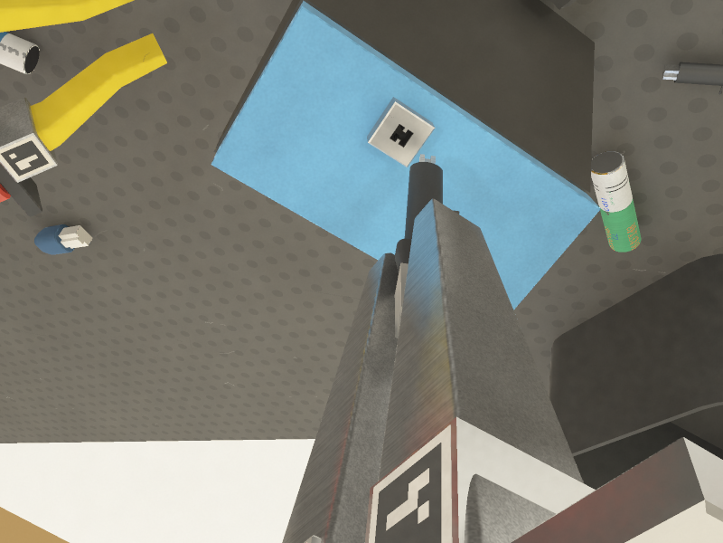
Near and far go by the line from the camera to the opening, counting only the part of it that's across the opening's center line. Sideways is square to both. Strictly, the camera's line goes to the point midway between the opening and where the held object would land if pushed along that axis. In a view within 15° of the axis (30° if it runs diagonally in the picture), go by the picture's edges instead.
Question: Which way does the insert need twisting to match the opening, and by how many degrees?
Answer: Clockwise, 26°
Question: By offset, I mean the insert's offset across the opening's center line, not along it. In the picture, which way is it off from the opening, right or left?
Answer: right
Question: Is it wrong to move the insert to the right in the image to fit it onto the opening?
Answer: Yes
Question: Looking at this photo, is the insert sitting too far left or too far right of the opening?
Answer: It's sitting too far right.
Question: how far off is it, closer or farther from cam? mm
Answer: farther, 6.2 mm
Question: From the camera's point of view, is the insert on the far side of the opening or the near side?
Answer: The far side
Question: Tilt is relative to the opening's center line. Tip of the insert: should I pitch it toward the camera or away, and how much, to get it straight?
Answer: Away, 7°
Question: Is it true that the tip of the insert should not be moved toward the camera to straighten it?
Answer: Yes
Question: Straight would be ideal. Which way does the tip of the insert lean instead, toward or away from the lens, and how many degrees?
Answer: Toward the lens, 7°
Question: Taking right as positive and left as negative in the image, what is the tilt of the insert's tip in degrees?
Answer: 11°
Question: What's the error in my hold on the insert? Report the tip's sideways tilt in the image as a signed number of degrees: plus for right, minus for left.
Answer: 11°
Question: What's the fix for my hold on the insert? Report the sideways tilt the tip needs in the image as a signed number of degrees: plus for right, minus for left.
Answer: -11°
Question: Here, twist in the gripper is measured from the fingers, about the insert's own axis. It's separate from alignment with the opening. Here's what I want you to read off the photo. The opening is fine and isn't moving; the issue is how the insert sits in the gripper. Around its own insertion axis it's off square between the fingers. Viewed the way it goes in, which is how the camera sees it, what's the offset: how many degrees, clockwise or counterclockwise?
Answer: 26 degrees counterclockwise
